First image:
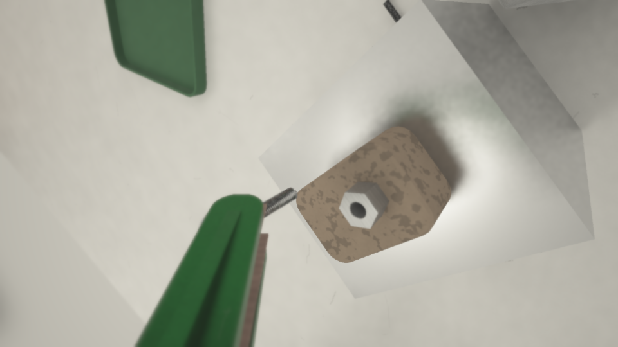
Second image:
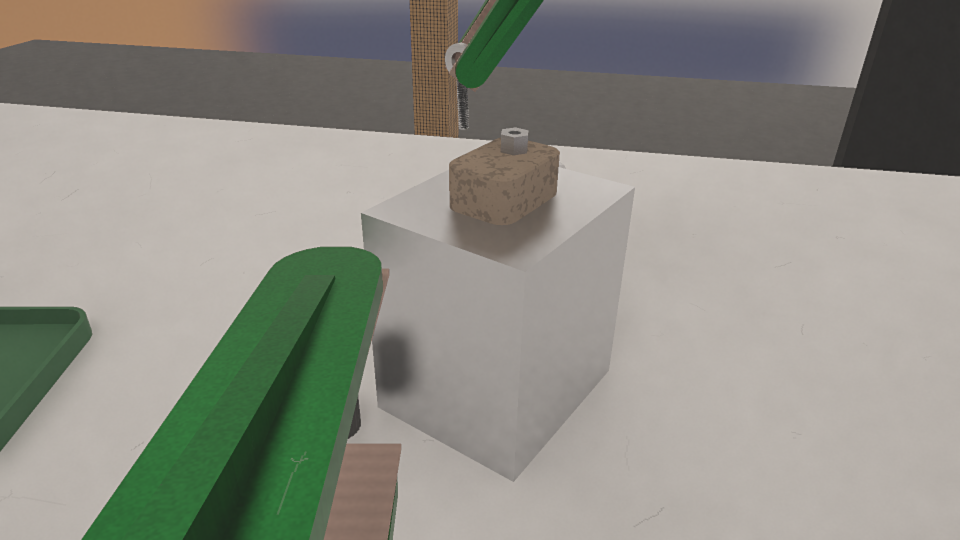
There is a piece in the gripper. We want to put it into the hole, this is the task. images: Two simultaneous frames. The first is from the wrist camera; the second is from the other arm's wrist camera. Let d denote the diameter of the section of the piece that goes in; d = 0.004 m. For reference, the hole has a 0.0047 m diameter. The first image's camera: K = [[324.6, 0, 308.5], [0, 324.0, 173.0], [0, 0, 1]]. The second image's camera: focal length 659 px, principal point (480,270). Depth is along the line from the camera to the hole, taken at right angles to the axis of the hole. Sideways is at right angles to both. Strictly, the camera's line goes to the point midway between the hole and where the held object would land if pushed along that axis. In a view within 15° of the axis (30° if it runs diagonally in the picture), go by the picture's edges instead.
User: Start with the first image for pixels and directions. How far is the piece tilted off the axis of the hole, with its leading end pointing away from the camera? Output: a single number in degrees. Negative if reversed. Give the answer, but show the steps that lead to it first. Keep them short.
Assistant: If it were straight, the piece would be seen about 48° from end-on
It's seen about 48° from end-on
Its back end leans 48 - 48 = 0°
=> 0
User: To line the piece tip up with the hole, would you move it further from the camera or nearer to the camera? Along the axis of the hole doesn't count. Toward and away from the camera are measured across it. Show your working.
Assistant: The first image: leading end at (292,193), hole at (357,210)
The second image: leading end at (463,128), hole at (514,132)
Let g be the gap along the axis, d the offset away from the first image's camera, and s the offset downward in the first image
s ≈ -14.8 mm
In the first image it looks 10.0 mm out along the axis: 0.65 g + 0.75 d + 0.1 s = 10.0
In the second image it looks 1.0 mm out along the axis: 0.95 g - 0.29 d - 0.15 s = 1.0
Solving: g = 2.7 mm, d = 13.0 mm
=> nearer
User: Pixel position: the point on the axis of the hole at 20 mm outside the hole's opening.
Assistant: (314,251)
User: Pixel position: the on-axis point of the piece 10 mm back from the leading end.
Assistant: (268,207)
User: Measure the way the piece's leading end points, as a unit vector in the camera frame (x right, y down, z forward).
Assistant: [0.61, -0.33, 0.72]
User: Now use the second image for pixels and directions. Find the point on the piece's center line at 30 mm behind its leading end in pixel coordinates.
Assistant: (460,44)
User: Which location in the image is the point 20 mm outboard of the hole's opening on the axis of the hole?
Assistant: (517,79)
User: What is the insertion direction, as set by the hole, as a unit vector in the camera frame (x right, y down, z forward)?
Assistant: [-0.01, 0.86, 0.51]
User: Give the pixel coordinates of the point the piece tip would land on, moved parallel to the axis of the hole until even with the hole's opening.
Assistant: (463,134)
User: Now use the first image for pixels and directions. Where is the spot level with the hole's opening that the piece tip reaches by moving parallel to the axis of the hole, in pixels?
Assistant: (298,189)
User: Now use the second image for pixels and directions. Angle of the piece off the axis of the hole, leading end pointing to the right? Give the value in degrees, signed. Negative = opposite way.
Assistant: +3
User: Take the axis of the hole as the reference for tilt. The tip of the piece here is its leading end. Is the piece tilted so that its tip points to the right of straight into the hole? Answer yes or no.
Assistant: yes
